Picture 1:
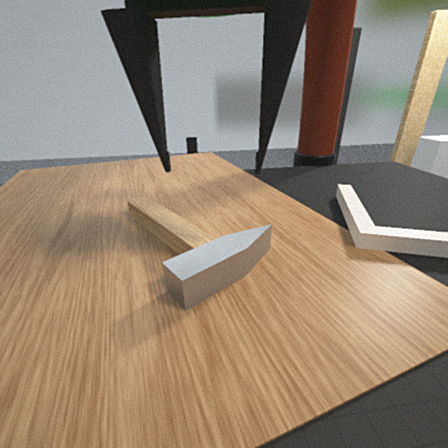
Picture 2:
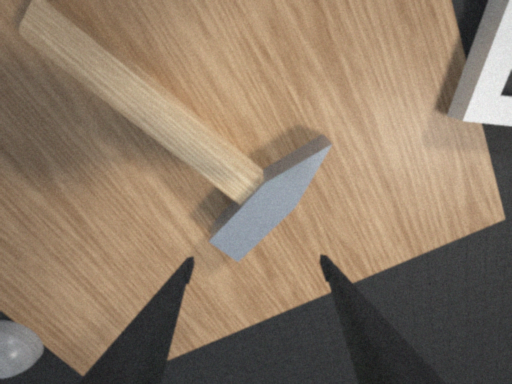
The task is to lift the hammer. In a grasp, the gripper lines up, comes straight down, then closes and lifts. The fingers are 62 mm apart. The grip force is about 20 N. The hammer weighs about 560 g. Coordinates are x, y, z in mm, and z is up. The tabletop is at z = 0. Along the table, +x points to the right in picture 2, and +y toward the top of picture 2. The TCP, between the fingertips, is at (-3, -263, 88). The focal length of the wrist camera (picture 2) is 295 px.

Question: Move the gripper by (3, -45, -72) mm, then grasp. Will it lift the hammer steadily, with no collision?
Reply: No

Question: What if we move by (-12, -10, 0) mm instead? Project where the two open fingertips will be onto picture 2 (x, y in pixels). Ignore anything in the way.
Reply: (171, 276) and (293, 274)

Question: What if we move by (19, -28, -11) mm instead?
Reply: (235, 288) and (344, 286)

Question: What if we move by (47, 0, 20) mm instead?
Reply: (295, 289) and (439, 287)
